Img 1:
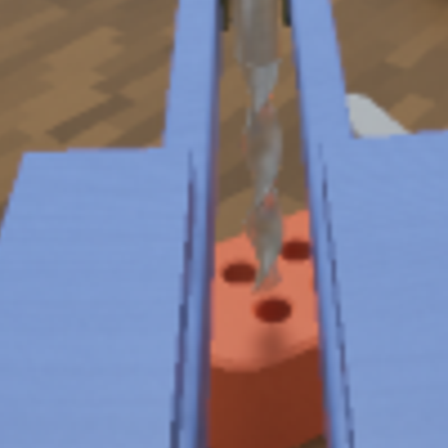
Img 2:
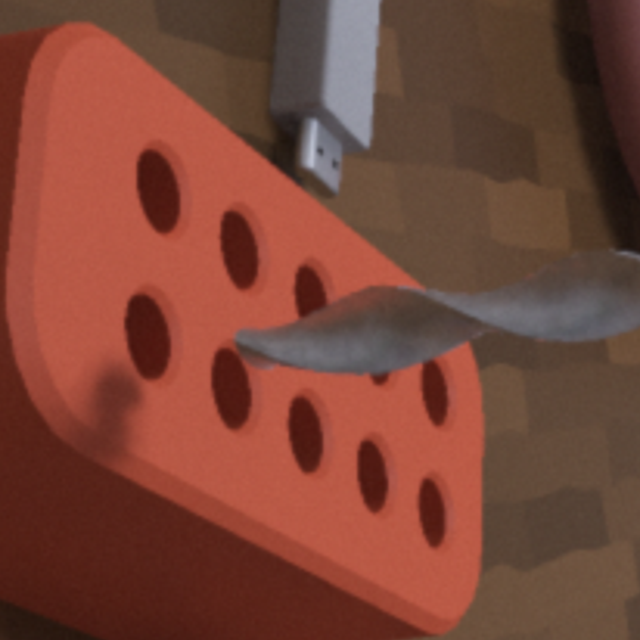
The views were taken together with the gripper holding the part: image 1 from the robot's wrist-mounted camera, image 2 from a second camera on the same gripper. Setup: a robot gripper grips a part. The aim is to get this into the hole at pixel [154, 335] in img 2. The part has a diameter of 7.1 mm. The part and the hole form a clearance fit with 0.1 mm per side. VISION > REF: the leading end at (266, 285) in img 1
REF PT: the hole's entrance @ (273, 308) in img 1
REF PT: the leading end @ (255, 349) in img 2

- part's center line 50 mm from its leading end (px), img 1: (257, 49)
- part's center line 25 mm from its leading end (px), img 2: (554, 301)
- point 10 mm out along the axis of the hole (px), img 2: (267, 317)
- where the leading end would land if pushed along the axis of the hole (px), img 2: (126, 370)
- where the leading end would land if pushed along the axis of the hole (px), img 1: (268, 328)
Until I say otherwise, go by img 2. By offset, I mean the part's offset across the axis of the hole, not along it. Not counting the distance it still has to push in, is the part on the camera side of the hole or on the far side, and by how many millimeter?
On the camera side, 5.1 mm.
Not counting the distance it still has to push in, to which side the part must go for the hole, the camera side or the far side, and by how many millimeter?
To the far side, 5.1 mm.
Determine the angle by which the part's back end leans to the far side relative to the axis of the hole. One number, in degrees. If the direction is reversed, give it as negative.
1
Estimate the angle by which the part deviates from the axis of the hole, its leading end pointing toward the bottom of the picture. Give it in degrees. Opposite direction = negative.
0
